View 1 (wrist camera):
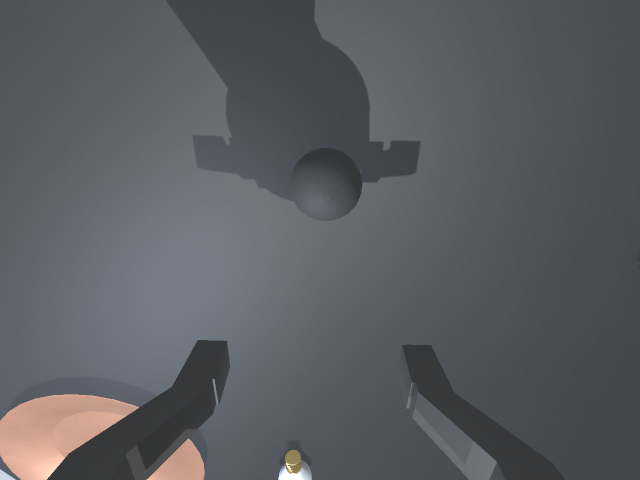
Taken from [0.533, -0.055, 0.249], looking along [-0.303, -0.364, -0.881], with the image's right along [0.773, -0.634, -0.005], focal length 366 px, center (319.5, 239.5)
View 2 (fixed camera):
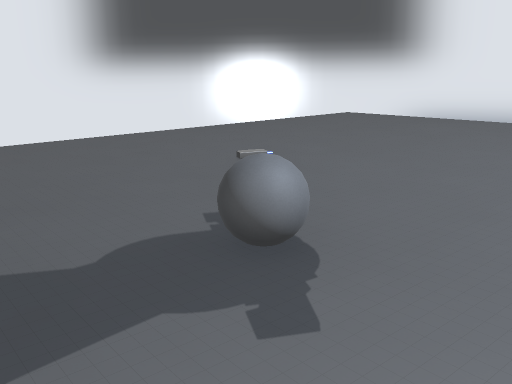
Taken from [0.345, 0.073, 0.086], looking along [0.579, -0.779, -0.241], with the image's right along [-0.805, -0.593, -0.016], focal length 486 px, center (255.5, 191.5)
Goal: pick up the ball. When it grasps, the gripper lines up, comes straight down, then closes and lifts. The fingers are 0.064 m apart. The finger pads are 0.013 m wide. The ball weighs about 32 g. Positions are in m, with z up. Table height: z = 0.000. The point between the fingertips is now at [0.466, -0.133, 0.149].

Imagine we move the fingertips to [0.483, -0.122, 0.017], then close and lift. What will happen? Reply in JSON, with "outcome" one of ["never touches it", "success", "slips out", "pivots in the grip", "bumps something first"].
{"outcome": "success"}

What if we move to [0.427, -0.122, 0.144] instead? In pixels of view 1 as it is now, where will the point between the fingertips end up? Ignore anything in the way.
[223, 373]

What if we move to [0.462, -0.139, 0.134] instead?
[317, 342]

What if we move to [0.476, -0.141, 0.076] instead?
[340, 256]

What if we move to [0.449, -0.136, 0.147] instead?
[285, 375]

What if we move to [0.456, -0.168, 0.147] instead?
[349, 410]

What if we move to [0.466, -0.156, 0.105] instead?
[344, 315]

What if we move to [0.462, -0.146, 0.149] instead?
[327, 379]

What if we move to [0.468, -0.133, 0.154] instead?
[319, 364]
